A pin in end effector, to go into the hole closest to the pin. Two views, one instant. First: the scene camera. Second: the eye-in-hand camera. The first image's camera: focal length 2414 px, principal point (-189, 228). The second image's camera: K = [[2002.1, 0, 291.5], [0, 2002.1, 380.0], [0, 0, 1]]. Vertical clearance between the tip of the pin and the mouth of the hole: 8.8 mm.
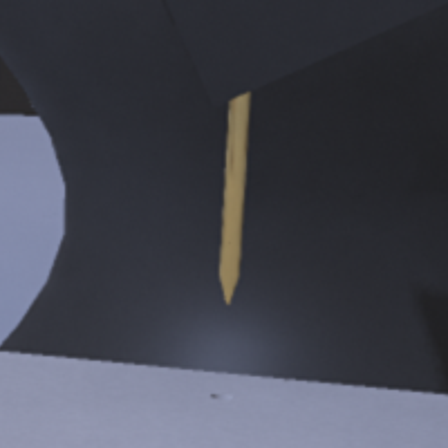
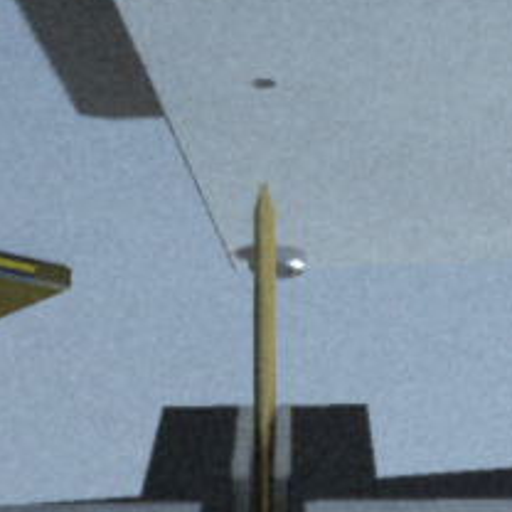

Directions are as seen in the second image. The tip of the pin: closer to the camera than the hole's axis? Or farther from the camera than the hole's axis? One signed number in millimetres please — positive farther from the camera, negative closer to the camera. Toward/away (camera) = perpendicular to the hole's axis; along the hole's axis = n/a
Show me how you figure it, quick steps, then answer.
The second image: leading end at (263, 182), hole at (263, 83)
The first image: leading end at (227, 303), hole at (222, 396)
Let g be the gap along the axis, d the offset away from the second image's camera, and s the offset to the right in the second image
s ≈ 0.0 mm
In the second image it looks 8.1 mm out along the axis: 0.92 g + 0.39 d = 8.1
In the first image it looks 0.0 mm across the axis (right is positive): -0.97 d - 0.24 s = 0.0
Solving: g = 8.8 mm, d = 0.0 mm
Answer: 0.0
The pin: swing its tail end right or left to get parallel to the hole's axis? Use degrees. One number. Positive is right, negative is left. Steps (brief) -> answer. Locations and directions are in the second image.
Leading end at (263, 182)
20 mm back along its center line: (265, 417)
If it were straight, that would be at (265, 416)
The difference has a component of 0.0 px right
At about 12.42 px/mm, that's 0.0 / 12.42 = 0.0 mm
Its tail end leans asin(0.0 / 20) = 0° that way
Answer: 0
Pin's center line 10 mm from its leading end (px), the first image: (234, 195)
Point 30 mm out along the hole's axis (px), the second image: (265, 431)
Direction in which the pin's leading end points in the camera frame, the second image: [-0.01, -0.97, 0.25]
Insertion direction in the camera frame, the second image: [-0.01, -0.97, 0.25]
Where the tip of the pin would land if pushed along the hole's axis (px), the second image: (263, 83)
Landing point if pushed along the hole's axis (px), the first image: (222, 396)
